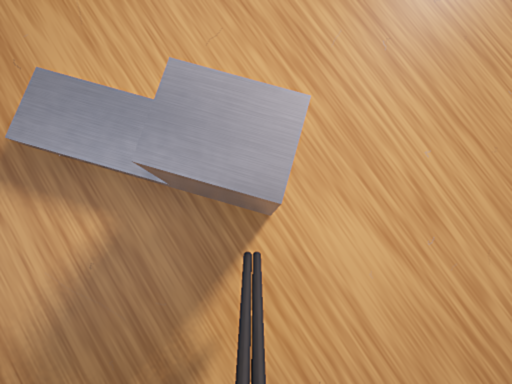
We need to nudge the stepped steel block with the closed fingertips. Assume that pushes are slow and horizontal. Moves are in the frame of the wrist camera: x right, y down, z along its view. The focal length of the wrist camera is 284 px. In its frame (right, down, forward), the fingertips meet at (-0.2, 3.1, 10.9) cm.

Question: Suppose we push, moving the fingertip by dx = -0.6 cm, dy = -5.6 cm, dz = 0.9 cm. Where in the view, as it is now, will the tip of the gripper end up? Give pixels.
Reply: (237, 132)

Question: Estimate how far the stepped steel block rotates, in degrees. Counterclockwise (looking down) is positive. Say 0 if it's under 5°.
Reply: 30
